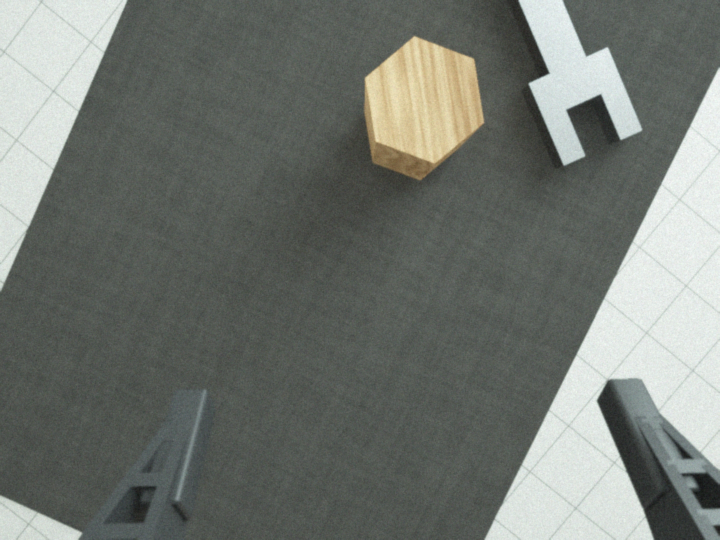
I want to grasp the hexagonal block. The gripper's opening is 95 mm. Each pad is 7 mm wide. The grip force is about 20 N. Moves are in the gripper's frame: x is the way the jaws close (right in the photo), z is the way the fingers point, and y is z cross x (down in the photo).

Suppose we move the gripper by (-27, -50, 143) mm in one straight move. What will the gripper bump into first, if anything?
The hexagonal block

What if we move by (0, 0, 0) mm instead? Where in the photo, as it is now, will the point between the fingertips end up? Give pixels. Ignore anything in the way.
(407, 394)

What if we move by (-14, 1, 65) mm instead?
(348, 234)

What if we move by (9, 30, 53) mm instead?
(414, 315)

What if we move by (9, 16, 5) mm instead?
(433, 411)
